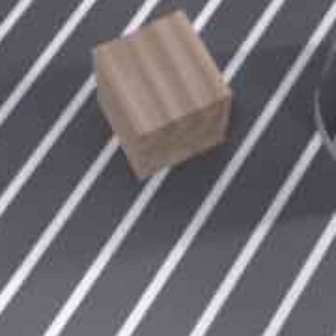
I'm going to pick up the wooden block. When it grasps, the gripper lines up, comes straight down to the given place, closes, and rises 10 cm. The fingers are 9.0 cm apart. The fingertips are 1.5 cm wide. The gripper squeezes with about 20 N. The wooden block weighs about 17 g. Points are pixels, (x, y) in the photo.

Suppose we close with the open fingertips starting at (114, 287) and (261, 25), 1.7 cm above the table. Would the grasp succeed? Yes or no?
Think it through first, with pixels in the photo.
Way in: clear.
The fingers overlap it by 1.7 cm from their tips.
They meet a corner or a slope.
That's too steep for friction to hold.
Answer: No
